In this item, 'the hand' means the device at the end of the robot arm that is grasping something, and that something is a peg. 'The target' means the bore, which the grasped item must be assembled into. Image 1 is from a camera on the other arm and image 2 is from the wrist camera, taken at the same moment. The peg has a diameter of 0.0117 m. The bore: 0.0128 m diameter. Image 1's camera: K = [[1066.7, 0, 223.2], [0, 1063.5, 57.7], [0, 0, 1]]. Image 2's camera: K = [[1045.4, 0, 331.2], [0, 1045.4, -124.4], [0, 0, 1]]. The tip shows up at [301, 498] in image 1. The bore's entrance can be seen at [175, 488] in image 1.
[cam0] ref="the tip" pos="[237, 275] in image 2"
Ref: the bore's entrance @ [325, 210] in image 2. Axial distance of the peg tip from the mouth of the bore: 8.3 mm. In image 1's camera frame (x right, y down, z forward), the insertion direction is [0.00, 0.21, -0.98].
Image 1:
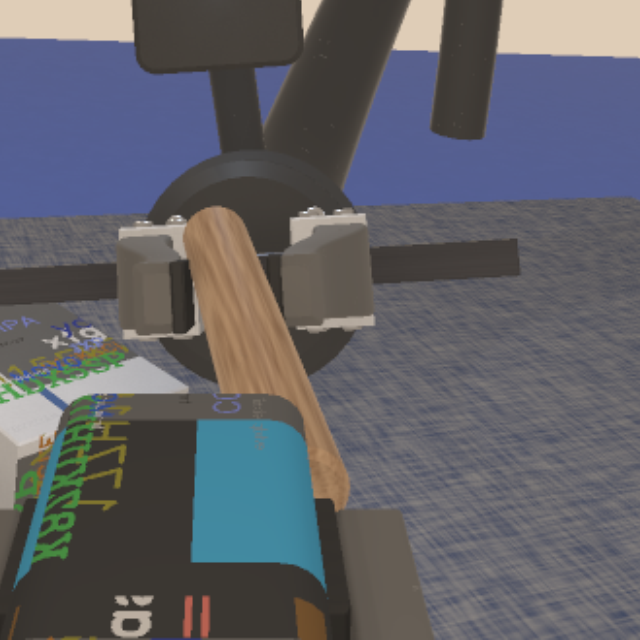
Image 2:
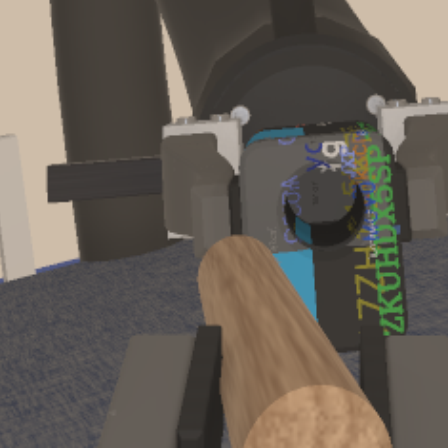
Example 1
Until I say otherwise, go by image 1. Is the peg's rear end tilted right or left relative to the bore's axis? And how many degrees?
left, 8°
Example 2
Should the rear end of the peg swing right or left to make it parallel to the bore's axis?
right
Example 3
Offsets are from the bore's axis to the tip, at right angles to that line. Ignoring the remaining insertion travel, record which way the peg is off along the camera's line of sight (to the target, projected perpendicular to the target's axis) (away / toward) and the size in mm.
Away, 7 mm
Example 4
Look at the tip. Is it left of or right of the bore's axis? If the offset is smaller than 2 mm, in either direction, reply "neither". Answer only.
right
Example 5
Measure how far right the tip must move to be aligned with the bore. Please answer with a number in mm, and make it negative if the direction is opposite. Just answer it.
-13
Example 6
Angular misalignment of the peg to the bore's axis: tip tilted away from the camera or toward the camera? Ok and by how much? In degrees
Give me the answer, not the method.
0°
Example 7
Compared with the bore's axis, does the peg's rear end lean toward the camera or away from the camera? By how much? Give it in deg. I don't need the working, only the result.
0°
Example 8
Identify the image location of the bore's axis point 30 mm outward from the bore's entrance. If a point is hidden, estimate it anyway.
[185, 348]
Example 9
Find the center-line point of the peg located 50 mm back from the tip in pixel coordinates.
[236, 303]
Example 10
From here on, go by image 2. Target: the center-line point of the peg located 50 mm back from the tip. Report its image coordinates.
[275, 368]
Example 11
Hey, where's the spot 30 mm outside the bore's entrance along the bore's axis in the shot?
[331, 243]
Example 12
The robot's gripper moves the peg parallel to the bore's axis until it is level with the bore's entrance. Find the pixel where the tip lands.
[240, 264]
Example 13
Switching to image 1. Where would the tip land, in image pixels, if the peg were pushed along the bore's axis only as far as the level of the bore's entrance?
[306, 547]
